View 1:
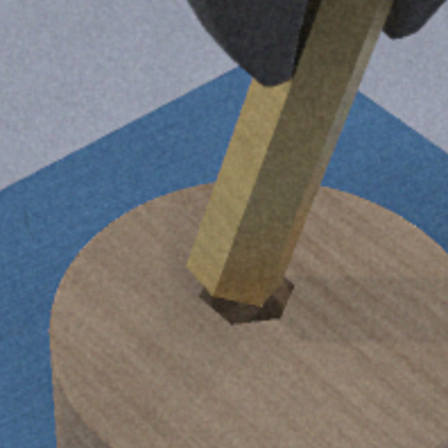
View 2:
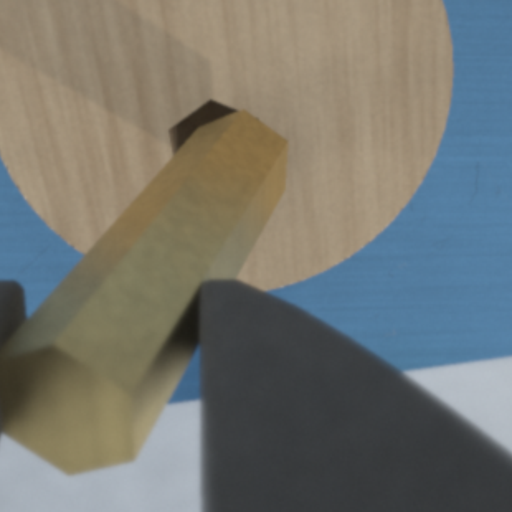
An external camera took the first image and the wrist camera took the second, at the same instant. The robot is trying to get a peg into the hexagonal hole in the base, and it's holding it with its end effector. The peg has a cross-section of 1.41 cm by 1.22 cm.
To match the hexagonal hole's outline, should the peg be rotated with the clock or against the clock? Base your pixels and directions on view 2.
against
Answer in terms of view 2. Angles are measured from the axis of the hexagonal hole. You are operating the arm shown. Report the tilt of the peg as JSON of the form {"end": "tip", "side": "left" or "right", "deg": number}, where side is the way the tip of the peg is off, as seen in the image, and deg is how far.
{"end": "tip", "side": "right", "deg": 20.0}
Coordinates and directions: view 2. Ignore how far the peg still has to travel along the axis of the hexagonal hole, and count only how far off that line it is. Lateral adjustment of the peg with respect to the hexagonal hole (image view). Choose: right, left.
Left
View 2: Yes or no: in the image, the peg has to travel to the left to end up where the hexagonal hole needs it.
Yes
